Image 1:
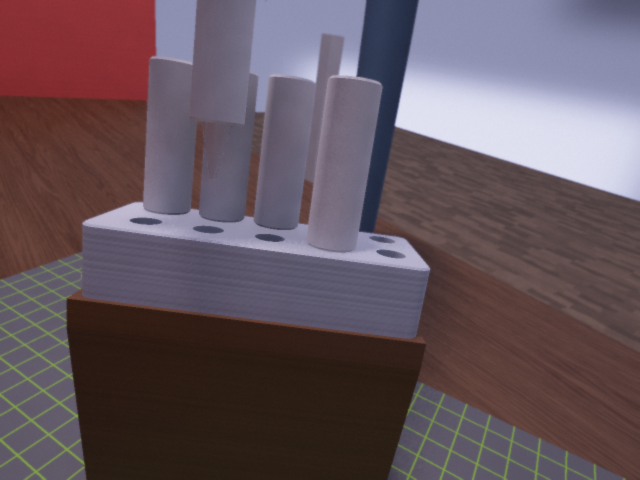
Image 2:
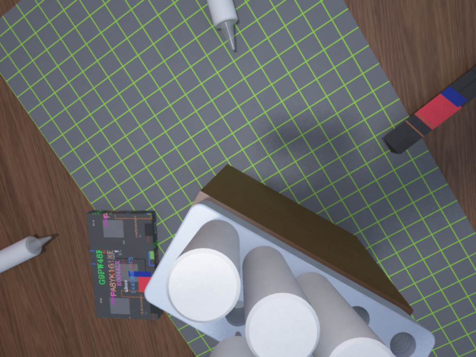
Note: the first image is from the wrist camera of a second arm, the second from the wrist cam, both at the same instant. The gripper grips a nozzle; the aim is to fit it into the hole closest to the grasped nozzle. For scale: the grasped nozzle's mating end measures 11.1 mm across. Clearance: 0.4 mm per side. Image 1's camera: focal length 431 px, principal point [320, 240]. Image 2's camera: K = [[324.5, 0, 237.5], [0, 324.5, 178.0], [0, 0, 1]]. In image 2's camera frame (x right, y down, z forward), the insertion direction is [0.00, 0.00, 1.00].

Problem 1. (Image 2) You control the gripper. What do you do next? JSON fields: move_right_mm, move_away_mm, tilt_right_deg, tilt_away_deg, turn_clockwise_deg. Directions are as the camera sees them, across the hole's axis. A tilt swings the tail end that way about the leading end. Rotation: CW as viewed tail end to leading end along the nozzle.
{"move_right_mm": 0.0, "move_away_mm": -0.1, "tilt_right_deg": 0, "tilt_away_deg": 0, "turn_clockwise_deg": 0}

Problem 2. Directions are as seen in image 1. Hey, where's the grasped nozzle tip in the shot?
[212, 179]

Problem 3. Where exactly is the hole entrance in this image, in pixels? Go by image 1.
[208, 229]

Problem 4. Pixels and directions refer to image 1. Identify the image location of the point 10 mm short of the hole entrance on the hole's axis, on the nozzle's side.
[210, 204]

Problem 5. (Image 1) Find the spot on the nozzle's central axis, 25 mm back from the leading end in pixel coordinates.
[218, 111]

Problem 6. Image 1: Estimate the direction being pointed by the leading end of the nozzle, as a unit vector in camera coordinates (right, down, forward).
[-0.14, 0.96, 0.23]

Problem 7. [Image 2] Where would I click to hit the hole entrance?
[238, 313]

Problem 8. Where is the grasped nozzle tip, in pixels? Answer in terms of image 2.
[238, 334]

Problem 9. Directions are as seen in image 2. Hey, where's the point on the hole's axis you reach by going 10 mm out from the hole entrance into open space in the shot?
[238, 323]

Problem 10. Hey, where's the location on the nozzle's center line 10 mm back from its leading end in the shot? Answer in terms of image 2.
[238, 347]

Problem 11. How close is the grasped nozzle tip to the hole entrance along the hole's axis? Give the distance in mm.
19.4 mm

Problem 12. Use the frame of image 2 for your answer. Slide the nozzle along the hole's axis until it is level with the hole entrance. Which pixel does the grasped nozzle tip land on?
[238, 313]

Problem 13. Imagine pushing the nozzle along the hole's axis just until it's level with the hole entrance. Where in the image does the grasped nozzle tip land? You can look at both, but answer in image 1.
[208, 229]
